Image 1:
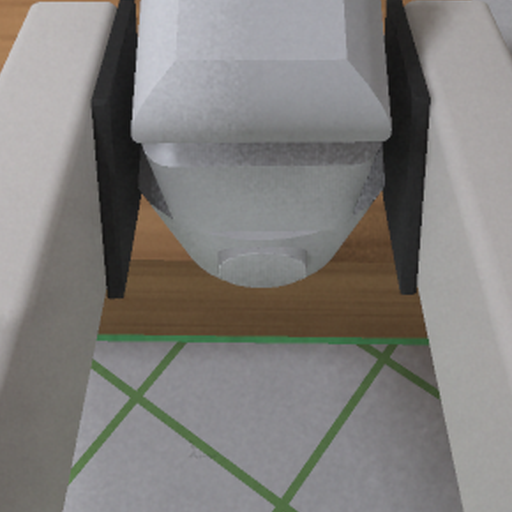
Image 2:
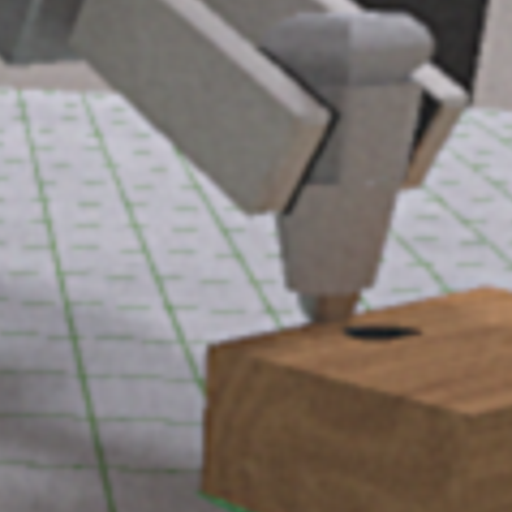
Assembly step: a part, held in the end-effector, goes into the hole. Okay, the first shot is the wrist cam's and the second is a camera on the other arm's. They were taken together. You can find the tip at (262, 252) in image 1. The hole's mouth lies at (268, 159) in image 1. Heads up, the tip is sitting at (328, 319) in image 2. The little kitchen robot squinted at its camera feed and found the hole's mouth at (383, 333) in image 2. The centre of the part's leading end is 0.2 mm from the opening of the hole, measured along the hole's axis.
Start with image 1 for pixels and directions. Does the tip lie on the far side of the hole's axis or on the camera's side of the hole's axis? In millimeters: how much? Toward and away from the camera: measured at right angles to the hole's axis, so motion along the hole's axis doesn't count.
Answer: Camera's side, 12 mm

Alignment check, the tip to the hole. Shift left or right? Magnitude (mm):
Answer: Right, 1 mm

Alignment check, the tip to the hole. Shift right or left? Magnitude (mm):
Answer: Right, 1 mm
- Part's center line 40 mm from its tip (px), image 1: (261, 67)
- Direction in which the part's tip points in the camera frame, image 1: [-0.03, 0.57, 0.82]
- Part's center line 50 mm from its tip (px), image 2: (346, 19)
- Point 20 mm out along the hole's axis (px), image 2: (391, 213)
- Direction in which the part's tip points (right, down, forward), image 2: [0.02, 0.95, 0.31]
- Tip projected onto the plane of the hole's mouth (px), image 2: (328, 320)
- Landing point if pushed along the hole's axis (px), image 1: (262, 253)

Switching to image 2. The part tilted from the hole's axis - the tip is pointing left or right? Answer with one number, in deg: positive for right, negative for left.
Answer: 0.0

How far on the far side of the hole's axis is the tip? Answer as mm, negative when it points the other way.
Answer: 8

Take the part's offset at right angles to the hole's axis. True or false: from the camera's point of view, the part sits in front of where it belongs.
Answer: False
